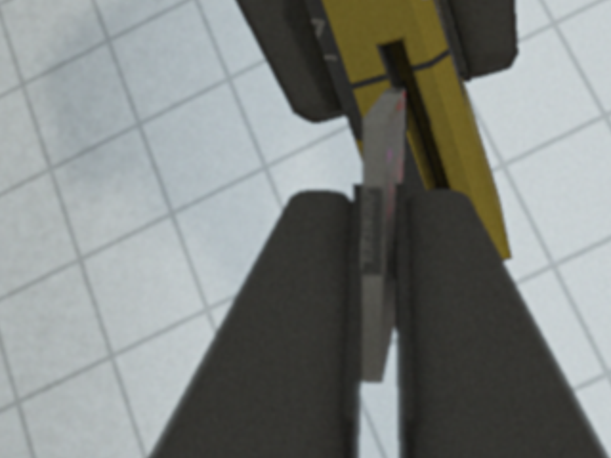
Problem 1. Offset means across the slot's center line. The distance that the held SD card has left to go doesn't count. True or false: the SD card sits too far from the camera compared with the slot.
True
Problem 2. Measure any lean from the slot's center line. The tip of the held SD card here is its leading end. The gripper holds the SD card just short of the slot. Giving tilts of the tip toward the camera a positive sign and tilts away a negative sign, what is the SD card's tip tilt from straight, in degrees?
-17°
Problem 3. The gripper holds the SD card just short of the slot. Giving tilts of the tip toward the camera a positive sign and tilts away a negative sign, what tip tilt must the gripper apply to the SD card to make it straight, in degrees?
+17°
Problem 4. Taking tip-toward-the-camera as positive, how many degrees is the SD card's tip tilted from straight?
-17 degrees
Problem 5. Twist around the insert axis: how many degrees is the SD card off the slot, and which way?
17°, clockwise
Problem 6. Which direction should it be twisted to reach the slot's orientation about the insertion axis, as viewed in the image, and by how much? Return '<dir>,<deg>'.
counterclockwise,17
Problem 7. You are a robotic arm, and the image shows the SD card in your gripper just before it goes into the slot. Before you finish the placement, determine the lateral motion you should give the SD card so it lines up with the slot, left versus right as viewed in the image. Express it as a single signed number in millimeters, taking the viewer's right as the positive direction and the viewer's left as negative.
+4 mm
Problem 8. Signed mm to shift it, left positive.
-4 mm
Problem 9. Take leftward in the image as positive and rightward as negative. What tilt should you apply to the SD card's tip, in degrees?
3°
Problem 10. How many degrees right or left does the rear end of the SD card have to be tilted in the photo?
3° right.
